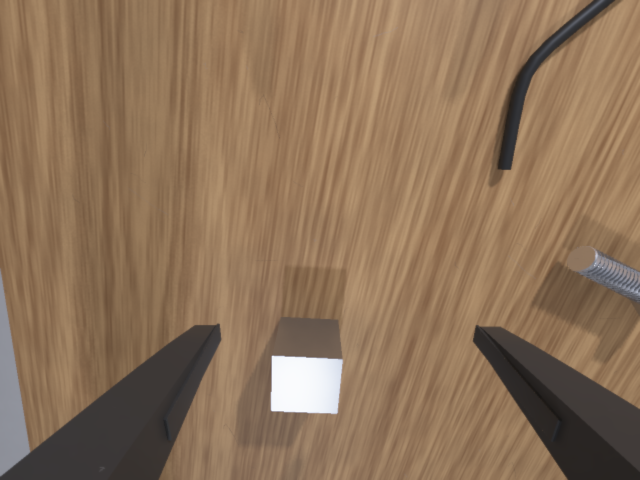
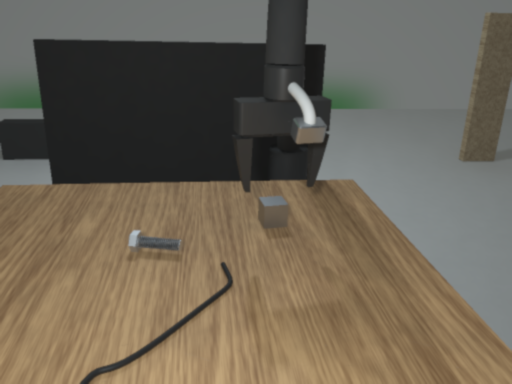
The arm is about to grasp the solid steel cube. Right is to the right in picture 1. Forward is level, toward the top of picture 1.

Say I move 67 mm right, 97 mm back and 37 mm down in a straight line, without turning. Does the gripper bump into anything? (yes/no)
no
